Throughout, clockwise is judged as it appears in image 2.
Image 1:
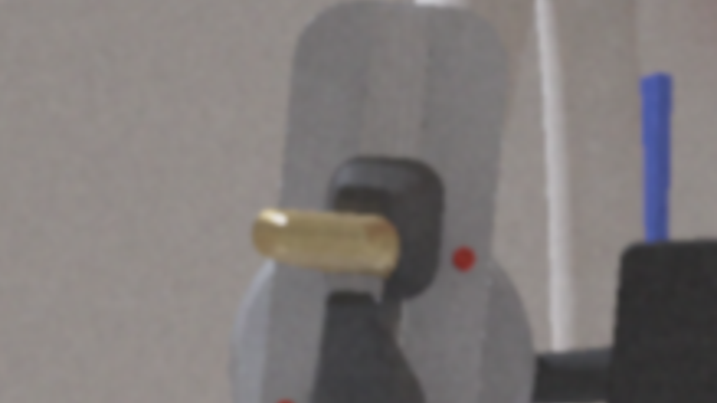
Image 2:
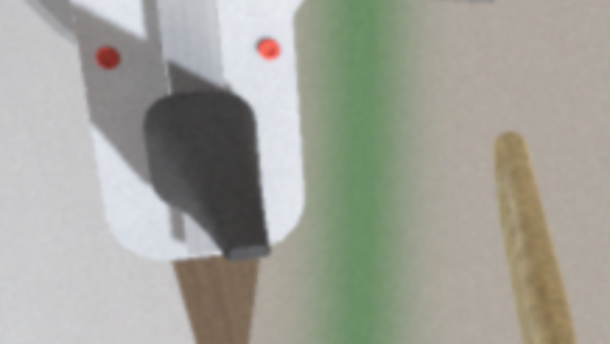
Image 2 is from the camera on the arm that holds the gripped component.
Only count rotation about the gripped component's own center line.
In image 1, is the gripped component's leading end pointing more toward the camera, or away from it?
Toward
